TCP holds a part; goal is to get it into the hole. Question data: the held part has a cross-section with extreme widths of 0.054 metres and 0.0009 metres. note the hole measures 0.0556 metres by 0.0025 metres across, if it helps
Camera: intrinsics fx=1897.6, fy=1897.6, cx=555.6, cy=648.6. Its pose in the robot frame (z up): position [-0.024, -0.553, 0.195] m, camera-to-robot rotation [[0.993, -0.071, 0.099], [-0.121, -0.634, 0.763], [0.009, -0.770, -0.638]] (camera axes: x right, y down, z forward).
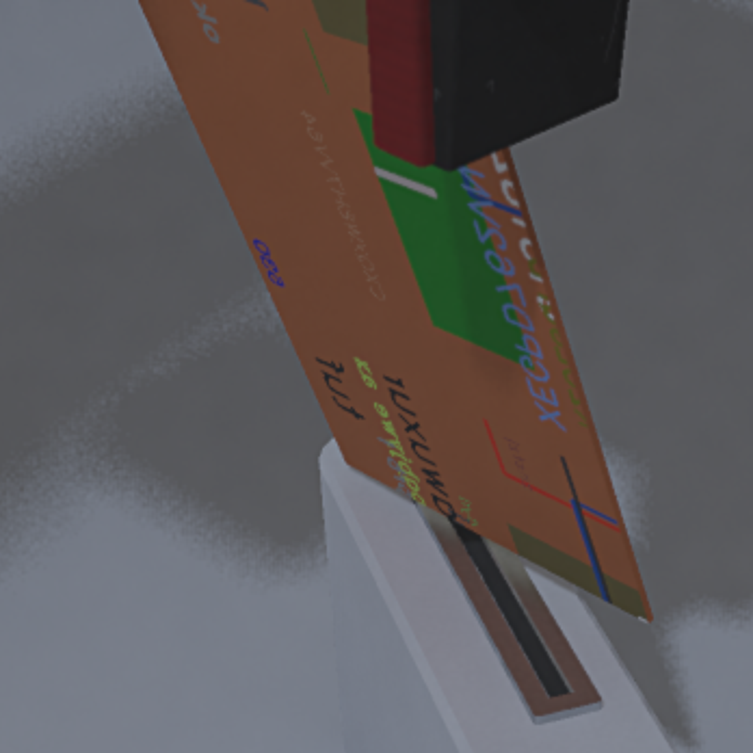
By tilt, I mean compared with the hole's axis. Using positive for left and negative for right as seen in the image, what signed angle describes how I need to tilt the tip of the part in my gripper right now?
15°
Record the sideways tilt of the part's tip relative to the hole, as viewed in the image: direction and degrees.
Right, 15°
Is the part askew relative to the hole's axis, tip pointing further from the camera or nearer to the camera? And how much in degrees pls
9° further
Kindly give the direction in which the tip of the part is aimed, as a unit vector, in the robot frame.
[0.26, 0.13, -0.96]
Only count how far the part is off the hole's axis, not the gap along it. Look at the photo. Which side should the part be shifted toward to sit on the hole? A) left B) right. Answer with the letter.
A
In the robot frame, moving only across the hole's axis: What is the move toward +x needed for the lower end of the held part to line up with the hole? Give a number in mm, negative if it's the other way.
-1
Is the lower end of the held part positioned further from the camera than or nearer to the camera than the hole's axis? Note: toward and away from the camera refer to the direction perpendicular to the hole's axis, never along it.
further
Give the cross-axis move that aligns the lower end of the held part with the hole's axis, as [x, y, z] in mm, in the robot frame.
[-1.2, -0.9, 0.0]
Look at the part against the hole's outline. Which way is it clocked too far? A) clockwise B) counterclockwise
B
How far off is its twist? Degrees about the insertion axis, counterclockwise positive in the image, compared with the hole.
+26
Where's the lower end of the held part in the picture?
(490, 537)
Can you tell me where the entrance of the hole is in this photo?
(481, 555)
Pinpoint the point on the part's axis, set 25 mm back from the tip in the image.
(432, 388)
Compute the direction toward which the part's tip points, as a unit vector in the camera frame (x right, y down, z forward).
[0.24, 0.64, 0.73]
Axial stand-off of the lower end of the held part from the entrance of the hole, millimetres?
2 mm
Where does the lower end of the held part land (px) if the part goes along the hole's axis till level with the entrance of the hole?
(490, 550)
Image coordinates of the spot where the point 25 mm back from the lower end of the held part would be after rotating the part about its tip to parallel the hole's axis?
(487, 362)
